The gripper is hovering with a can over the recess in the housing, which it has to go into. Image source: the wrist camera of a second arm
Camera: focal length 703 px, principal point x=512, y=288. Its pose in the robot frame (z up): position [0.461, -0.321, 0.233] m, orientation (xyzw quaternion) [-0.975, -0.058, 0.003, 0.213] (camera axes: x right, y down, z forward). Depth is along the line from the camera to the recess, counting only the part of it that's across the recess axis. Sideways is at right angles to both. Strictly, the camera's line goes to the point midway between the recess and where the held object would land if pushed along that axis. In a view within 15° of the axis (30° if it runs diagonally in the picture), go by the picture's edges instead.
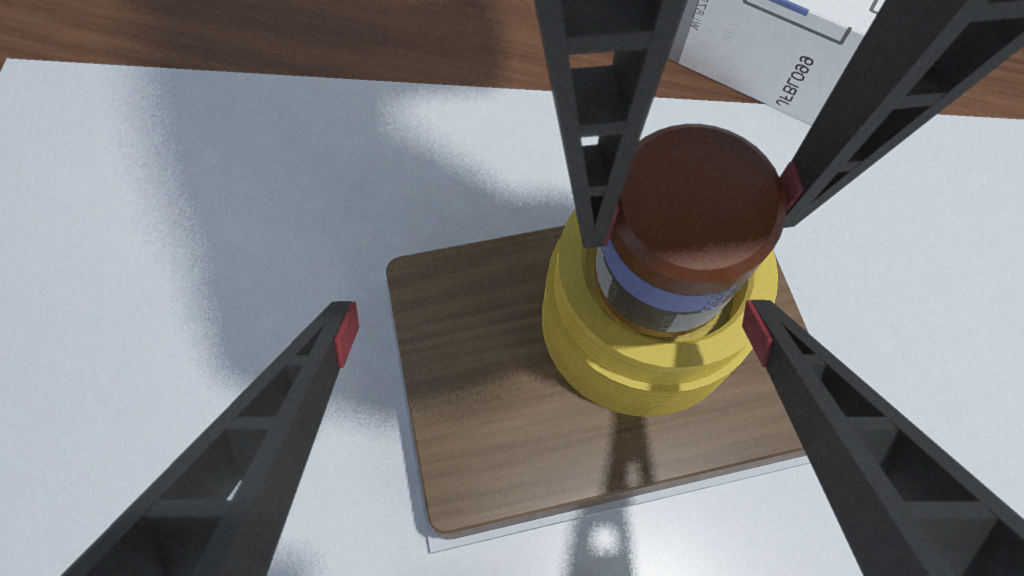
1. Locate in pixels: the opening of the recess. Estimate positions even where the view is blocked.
x=667, y=262
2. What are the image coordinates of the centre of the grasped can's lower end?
x=661, y=273
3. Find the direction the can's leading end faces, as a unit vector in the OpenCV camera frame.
[0.04, 0.31, 0.95]
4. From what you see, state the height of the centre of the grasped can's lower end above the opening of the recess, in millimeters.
7.1 mm
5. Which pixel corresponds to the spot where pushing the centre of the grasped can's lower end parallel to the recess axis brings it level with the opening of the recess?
x=655, y=285
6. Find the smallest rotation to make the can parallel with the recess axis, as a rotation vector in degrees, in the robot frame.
[-7, 3, 0]
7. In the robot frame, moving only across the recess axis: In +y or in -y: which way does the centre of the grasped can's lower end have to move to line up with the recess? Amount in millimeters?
+y, 7.1 mm
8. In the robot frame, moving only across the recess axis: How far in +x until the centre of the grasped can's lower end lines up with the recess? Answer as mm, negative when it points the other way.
3.0
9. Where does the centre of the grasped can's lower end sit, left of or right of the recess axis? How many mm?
Left, 0.2 mm
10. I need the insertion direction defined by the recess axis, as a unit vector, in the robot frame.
[0.00, 0.00, -1.00]
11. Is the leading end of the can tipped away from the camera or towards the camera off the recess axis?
Away
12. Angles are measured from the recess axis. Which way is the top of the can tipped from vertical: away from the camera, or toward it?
toward
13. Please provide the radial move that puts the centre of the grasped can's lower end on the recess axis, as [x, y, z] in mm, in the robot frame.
[3.0, 7.1, 0.0]
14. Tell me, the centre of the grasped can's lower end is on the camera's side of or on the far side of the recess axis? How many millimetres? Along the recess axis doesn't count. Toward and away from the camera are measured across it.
Camera's side, 7.7 mm
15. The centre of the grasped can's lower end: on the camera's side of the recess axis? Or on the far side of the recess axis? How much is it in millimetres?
Camera's side, 7.7 mm
